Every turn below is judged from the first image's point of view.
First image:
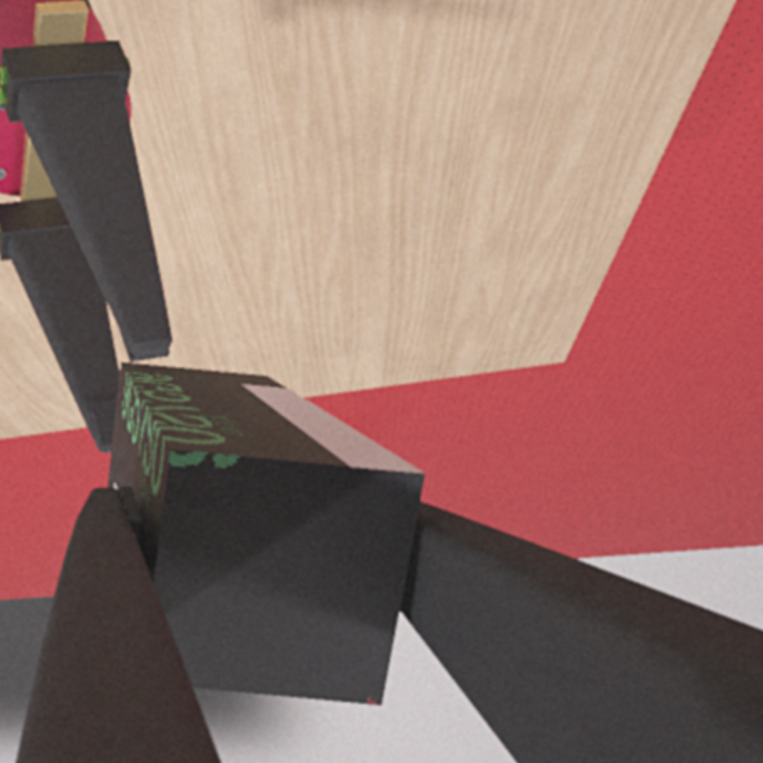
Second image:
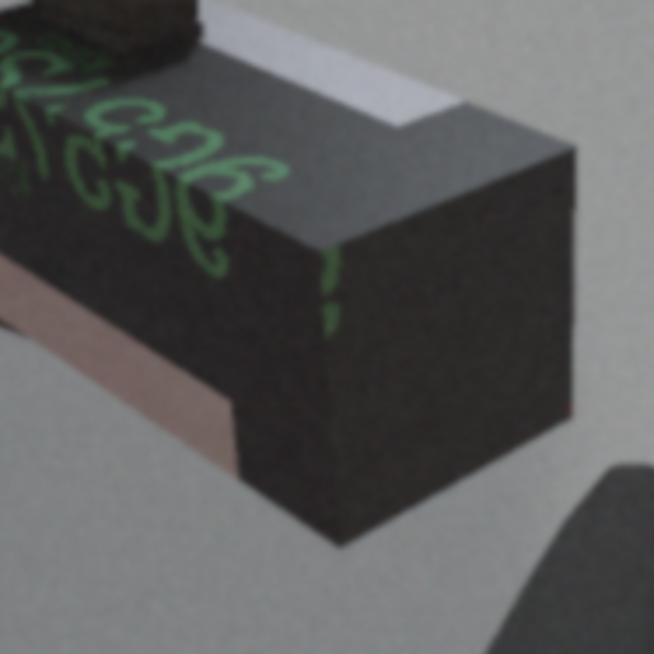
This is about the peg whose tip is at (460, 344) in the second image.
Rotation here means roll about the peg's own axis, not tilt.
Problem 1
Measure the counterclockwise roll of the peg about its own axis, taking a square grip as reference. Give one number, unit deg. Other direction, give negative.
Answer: -6
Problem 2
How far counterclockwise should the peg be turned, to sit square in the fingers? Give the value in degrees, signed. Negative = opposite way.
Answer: 6
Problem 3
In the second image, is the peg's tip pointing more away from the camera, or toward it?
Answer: Toward
